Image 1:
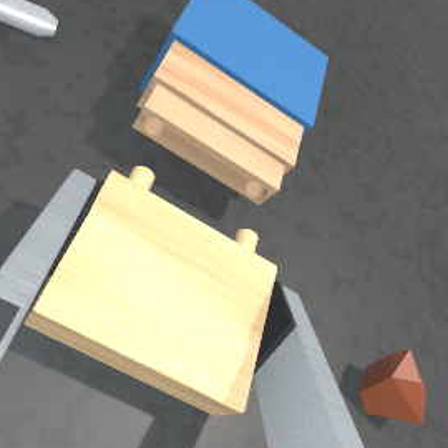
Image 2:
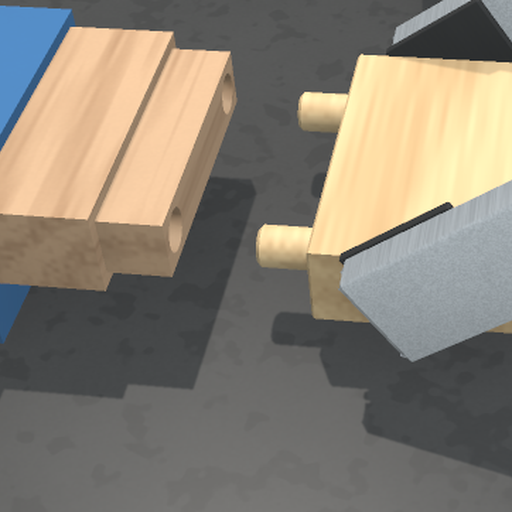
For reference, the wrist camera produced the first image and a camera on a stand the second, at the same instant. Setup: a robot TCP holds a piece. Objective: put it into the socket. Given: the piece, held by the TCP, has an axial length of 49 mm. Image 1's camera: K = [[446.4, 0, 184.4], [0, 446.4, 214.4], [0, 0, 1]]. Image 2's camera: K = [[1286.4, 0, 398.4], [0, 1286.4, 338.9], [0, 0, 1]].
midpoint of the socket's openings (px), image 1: (205, 158)
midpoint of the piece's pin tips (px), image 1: (197, 204)
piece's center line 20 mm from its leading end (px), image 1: (175, 261)
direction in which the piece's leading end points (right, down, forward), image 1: [0.31, -0.76, 0.57]
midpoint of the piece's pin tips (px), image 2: (281, 174)
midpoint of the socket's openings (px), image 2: (203, 157)
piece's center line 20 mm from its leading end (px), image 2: (403, 182)
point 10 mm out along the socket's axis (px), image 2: (264, 161)
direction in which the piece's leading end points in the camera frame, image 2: [-0.99, -0.08, 0.10]
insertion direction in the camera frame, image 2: [-0.99, -0.08, 0.10]
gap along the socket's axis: 11.4 mm
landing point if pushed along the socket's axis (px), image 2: (213, 170)
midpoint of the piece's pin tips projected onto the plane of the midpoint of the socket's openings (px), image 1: (208, 176)
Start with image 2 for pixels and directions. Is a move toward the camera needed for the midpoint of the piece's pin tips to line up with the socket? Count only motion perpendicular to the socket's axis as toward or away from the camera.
yes
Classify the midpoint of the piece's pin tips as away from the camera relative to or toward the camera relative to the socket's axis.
away
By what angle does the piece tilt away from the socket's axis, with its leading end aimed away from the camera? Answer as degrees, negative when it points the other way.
0.0
